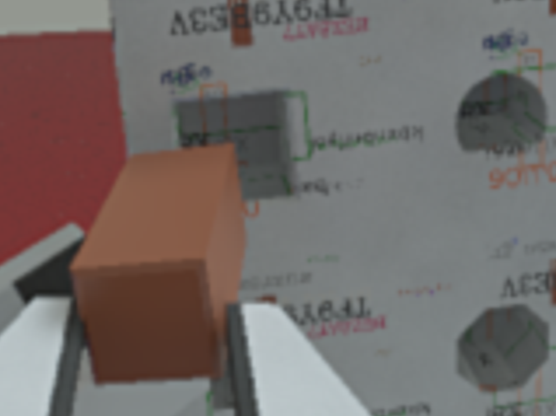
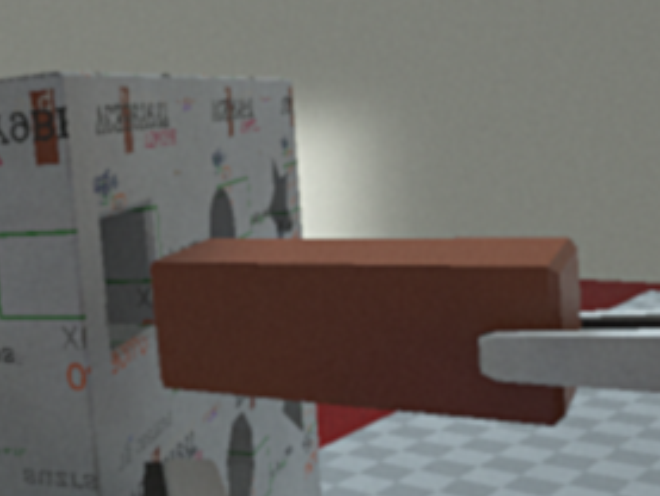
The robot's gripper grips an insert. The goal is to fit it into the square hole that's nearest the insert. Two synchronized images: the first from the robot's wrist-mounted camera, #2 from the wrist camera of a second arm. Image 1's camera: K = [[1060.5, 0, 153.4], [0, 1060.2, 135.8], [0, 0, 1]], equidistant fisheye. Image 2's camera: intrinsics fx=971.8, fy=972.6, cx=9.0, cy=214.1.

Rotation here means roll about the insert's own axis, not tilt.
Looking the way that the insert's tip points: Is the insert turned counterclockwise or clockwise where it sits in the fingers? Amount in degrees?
10° counterclockwise
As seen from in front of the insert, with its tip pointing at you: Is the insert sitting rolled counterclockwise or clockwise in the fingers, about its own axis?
Clockwise
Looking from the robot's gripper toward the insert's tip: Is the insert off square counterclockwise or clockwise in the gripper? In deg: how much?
10° counterclockwise
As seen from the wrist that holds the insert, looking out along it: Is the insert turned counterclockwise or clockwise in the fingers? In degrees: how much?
10° counterclockwise
